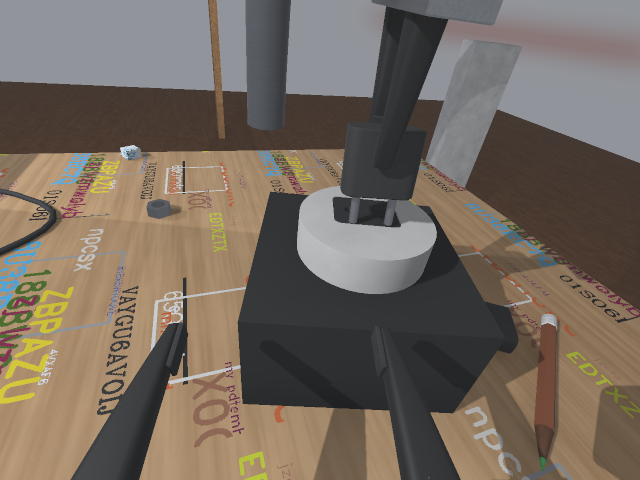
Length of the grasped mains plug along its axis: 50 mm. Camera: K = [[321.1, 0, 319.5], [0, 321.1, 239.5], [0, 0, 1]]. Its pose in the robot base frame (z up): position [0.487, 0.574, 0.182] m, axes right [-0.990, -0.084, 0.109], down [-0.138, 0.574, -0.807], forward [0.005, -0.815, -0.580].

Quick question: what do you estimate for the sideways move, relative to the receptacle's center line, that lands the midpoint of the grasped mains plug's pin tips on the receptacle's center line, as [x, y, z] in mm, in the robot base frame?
[2.0, -13.7, 0.0]
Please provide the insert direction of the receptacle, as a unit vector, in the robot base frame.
[0.00, 0.00, -1.00]
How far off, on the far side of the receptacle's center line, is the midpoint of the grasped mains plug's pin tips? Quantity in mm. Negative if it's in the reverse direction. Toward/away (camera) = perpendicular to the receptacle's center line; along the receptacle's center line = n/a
-13.3
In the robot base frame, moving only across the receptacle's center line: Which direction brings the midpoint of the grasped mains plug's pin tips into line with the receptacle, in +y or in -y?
-y
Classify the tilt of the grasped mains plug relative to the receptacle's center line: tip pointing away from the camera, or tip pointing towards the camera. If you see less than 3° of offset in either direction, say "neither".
towards
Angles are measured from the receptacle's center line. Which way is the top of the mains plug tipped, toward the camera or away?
away
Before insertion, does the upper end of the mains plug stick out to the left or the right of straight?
left
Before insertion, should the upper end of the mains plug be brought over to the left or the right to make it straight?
right
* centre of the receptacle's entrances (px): (365, 211)
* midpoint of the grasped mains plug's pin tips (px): (370, 223)
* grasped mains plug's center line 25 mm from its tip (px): (377, 178)
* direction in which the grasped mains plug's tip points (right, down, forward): [-0.08, 0.87, 0.49]
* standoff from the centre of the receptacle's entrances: 0.6 mm
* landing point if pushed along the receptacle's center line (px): (369, 224)
